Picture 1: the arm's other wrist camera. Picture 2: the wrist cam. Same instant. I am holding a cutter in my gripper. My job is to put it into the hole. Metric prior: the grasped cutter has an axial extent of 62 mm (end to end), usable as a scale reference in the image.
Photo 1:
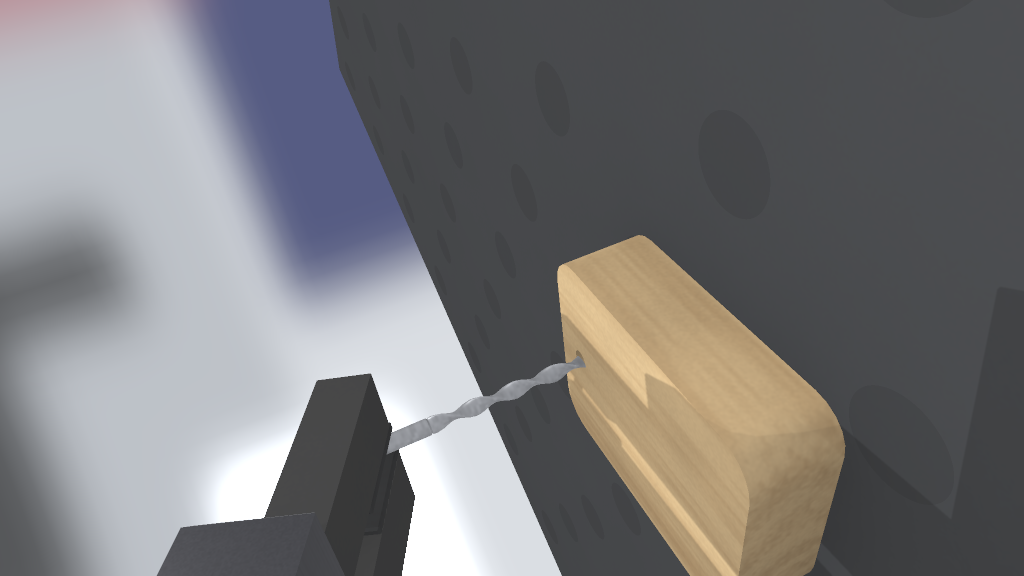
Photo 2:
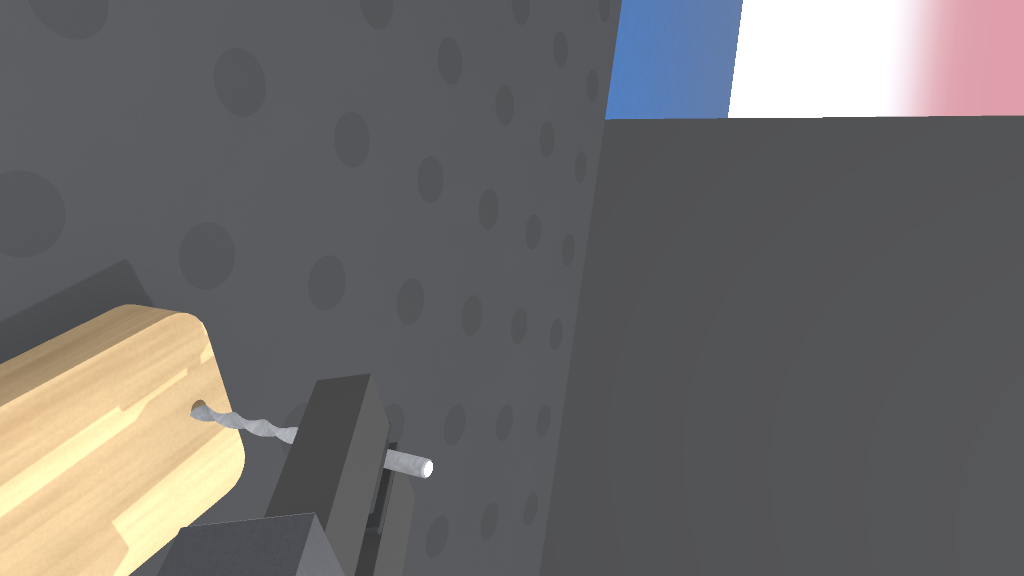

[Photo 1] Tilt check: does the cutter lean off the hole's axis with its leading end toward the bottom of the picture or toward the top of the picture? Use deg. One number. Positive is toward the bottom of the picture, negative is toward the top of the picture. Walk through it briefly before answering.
Leading end at (581, 361)
30 mm back along its center line: (448, 418)
If it were straight, that would be at (448, 418)
The difference has a component of 0.0 px toward the top of the picture
At about 5.09 px/mm, that's 0.0 / 5.09 = 0.0 mm
Its tail end leans asin(0.0 / 30) = 0° that way
Answer: 0

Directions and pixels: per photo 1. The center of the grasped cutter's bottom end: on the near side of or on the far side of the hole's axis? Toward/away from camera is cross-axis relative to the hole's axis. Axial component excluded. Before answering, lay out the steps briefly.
Photo 1: leading end at (581, 361), hole at (580, 359)
Photo 2: leading end at (196, 411), hole at (198, 408)
Let g be the gap along the axis, d the offset away from photo 1's camera, and s the offset downward in photo 1
s ≈ 0.6 mm
In photo 1 it looks 0.0 mm out along the axis: 0.95 g + 0.3 d = 0.0
In photo 2 it looks 0.7 mm across the axis (down is positive): -1.0 d + 0.04 s = 0.7
Solving: g = 0.2 mm, d = -0.7 mm
Answer: Near side

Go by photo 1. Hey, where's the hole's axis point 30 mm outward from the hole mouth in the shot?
(448, 415)

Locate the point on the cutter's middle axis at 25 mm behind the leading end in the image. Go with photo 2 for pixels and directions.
(279, 432)

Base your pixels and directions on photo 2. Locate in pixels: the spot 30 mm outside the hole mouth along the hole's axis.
(300, 433)

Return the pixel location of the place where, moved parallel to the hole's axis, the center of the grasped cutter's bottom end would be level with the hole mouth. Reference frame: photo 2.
(195, 411)

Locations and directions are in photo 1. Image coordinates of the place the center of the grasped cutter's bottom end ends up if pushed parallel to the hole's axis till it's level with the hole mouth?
(582, 361)

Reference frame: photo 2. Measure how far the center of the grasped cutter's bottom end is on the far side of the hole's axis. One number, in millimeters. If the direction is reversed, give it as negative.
-0.6

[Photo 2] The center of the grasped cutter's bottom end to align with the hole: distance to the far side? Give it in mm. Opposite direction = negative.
+0.6
